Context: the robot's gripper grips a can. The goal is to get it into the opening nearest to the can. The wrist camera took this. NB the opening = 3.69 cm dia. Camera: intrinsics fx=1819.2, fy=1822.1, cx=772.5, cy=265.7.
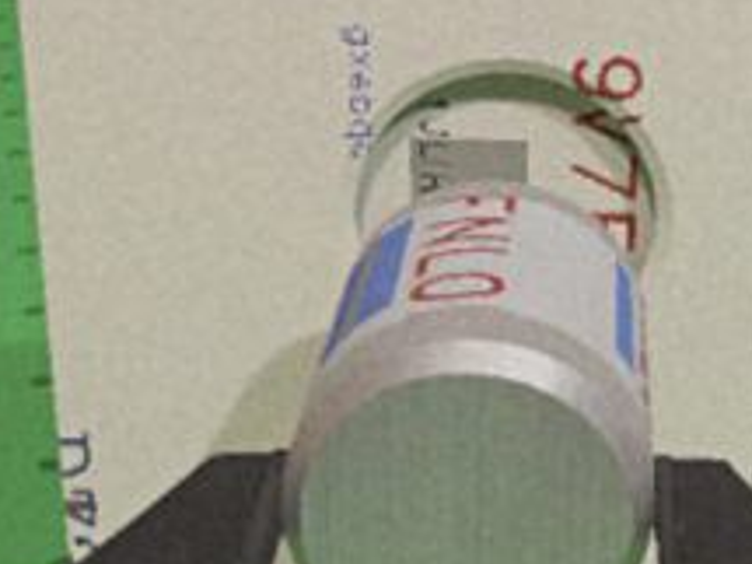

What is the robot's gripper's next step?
It's lined up and straight, so slide it straight in.
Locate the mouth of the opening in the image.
(506, 220)
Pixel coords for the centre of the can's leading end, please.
(495, 315)
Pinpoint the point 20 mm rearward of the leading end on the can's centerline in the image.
(484, 398)
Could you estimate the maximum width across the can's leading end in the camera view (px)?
264
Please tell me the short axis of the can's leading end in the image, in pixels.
238
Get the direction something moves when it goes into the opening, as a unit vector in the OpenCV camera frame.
[-0.10, -0.38, 0.92]
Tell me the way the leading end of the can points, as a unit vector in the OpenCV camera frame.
[-0.09, -0.38, 0.92]
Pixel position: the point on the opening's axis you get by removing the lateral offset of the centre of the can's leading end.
(497, 315)
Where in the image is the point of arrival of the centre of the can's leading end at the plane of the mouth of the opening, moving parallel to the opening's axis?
(505, 220)
